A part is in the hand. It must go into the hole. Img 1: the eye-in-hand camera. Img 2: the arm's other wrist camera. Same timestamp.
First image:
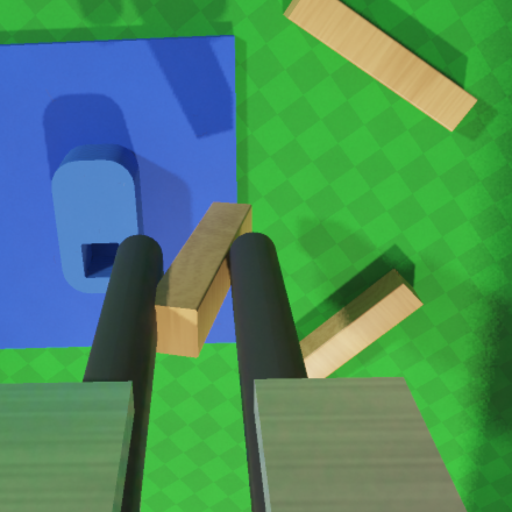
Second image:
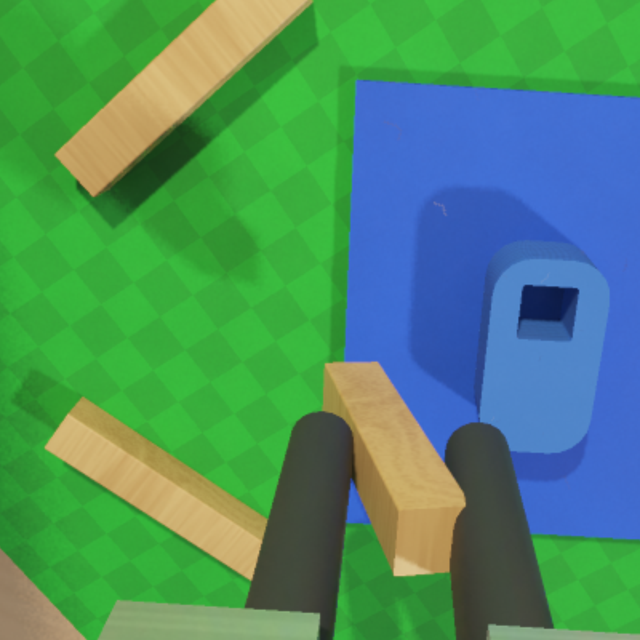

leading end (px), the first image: (232, 221)
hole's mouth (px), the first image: (101, 260)
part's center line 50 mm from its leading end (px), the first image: (178, 317)
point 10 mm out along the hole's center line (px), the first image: (96, 276)
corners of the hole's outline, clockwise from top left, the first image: (80, 243), (119, 242), (122, 276), (84, 278)
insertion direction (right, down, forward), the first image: [0.01, -0.41, 0.91]
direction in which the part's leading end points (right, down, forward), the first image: [0.27, -0.40, 0.88]
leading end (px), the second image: (350, 388)
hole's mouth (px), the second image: (547, 313)
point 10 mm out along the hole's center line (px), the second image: (555, 329)
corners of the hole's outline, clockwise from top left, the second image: (522, 284), (579, 288), (571, 342), (516, 338)
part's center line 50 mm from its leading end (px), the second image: (422, 521)
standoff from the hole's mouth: 9 mm
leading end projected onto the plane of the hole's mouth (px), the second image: (353, 371)
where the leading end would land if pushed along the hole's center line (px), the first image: (230, 209)
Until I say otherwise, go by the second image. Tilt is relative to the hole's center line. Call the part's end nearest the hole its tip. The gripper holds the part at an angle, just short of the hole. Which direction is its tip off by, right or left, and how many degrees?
Left, 14 degrees
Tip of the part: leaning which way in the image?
Left
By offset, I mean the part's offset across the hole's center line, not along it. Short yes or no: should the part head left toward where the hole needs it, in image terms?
No
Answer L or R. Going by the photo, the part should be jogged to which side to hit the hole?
R
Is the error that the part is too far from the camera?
Yes
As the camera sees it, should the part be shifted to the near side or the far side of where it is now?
the near side
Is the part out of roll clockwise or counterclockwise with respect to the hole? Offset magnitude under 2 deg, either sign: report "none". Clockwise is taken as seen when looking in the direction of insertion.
none
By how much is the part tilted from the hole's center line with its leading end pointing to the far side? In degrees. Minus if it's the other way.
-4
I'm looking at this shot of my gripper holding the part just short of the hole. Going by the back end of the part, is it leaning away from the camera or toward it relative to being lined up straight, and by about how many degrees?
Away from the camera, 4°
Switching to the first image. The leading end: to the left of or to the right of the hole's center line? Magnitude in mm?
right, 34 mm
